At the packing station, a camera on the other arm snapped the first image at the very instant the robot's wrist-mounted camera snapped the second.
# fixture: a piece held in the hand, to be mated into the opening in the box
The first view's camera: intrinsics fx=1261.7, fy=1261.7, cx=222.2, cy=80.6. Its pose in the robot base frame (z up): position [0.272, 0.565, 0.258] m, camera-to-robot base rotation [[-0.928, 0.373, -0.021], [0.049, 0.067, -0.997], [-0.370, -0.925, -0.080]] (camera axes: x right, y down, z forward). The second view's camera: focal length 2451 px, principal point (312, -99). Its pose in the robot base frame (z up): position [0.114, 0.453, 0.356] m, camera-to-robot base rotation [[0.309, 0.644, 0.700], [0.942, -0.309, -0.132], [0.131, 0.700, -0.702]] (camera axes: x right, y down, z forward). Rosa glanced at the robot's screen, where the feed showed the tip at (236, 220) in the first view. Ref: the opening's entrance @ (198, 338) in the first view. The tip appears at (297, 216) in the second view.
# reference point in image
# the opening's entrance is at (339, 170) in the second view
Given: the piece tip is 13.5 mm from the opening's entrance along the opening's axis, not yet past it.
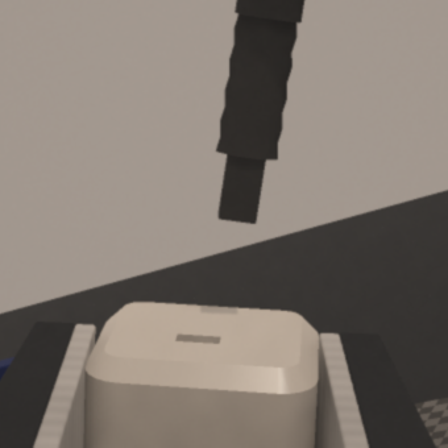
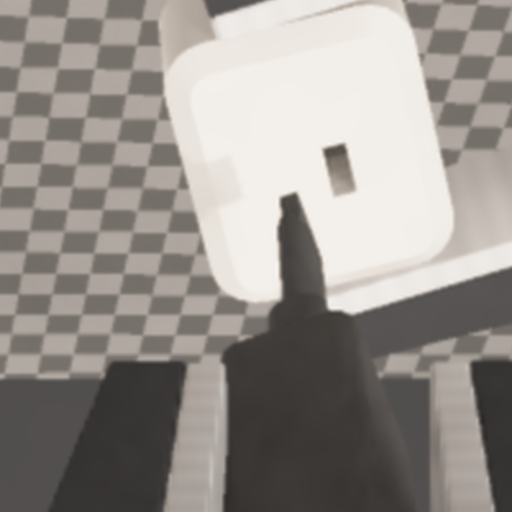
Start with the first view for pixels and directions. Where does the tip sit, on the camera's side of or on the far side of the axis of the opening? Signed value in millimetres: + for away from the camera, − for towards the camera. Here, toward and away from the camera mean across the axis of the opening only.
+4.0
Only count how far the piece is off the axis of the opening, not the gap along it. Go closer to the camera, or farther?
Closer.
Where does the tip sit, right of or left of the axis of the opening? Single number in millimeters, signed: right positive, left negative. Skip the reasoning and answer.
+4.0
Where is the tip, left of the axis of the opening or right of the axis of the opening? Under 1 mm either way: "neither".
Right
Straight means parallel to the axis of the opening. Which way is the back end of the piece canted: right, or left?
It's canted right.
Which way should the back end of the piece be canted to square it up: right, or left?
It should be canted left.
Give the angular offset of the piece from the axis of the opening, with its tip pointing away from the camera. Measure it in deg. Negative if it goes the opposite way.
-1
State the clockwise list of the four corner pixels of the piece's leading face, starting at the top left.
(217, 215), (255, 220), (256, 224), (218, 219)
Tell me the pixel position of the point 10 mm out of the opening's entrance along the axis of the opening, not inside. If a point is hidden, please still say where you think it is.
(201, 257)
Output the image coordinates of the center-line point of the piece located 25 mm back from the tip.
(268, 13)
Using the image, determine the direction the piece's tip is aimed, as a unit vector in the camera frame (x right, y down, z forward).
[-0.15, 0.98, 0.14]
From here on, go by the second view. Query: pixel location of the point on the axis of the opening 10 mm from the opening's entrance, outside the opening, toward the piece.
(351, 222)
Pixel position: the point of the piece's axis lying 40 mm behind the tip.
(317, 440)
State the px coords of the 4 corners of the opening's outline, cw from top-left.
(320, 147), (345, 141), (357, 192), (333, 198)
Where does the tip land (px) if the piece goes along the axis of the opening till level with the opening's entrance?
(283, 145)
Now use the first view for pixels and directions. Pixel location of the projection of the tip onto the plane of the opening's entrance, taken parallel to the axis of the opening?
(232, 327)
